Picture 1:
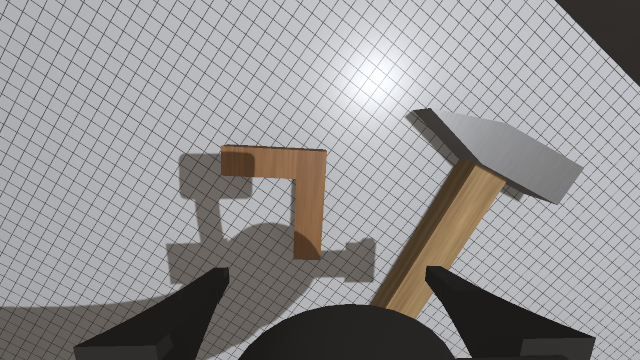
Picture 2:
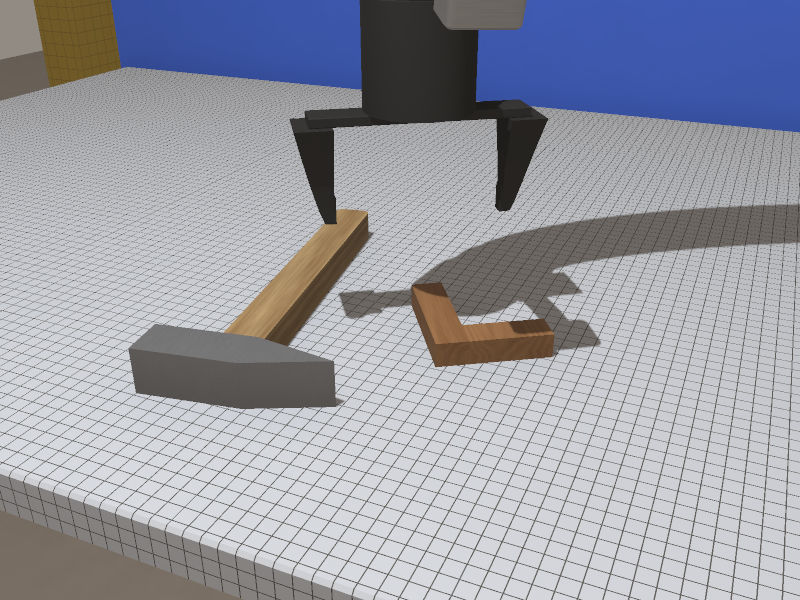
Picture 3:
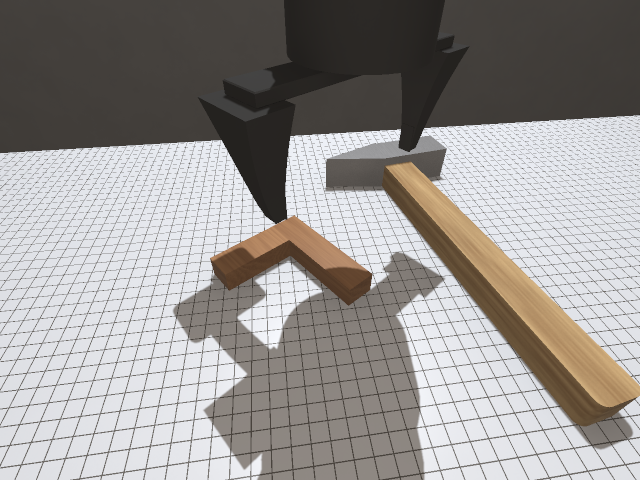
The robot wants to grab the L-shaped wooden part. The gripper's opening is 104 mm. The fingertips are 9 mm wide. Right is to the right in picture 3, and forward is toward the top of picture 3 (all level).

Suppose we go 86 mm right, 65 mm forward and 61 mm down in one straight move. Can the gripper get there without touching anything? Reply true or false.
true
